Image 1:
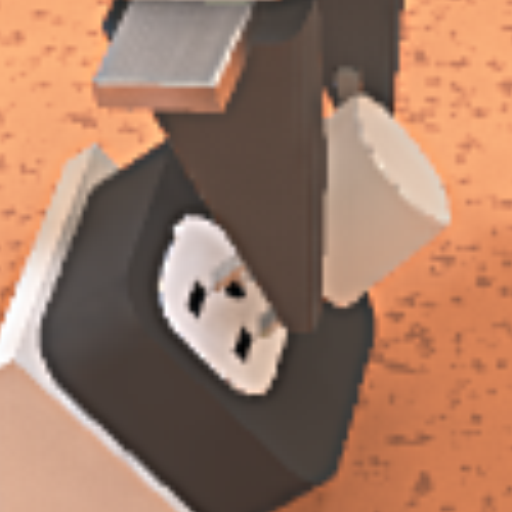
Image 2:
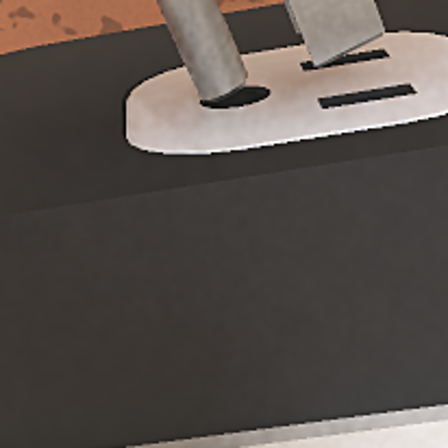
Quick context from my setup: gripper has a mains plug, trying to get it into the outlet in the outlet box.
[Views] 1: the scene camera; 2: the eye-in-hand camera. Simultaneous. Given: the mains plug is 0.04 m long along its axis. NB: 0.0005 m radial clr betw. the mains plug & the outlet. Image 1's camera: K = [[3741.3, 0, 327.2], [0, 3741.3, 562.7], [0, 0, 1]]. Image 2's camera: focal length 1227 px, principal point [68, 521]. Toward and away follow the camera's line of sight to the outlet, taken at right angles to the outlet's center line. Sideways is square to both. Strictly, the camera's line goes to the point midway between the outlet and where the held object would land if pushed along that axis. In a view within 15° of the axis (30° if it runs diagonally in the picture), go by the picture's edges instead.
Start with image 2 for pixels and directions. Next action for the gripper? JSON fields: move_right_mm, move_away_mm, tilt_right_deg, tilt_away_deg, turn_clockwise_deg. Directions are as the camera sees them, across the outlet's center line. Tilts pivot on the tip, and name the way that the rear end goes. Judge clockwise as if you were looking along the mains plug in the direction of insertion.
{"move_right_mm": 1.0, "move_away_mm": 0.5, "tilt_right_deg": 18, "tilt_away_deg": 1, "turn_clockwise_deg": 0}
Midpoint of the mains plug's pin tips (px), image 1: [235, 293]
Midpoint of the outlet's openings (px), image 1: [225, 304]
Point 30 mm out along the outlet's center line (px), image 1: [345, 231]
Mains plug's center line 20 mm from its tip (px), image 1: [318, 227]
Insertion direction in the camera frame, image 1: [-0.73, 0.40, 0.56]
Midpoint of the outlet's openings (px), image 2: [298, 86]
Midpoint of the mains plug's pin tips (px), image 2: [285, 61]
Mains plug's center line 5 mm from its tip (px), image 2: [264, 9]
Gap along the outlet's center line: 3 mm
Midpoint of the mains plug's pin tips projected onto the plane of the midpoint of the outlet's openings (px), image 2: [287, 89]
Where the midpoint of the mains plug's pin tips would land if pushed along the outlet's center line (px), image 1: [225, 299]

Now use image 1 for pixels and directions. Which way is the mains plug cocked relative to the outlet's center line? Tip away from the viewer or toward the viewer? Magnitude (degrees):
Toward, 16 degrees

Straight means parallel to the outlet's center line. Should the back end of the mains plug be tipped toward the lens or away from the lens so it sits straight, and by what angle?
Toward the lens, 16°
